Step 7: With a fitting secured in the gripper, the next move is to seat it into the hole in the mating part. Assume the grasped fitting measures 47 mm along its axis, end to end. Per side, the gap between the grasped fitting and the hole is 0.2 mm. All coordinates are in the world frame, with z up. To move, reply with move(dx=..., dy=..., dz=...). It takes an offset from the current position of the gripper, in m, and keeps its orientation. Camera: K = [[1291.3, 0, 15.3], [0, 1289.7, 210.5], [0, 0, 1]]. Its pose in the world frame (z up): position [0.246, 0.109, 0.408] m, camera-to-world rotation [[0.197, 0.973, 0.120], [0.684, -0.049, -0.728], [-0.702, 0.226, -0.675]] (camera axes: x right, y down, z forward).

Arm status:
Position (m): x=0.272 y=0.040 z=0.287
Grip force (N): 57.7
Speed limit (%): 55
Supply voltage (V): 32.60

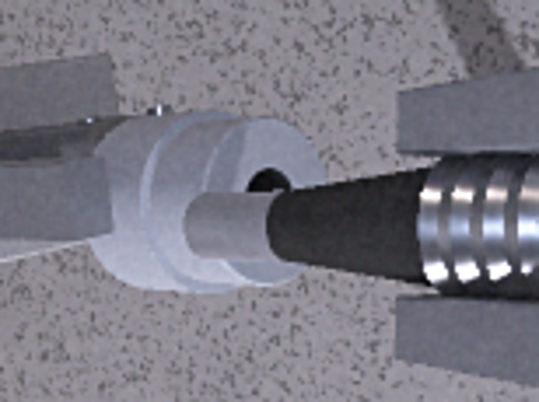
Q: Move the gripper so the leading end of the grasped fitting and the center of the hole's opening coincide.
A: move(dx=0.000, dy=0.002, dz=-0.012)
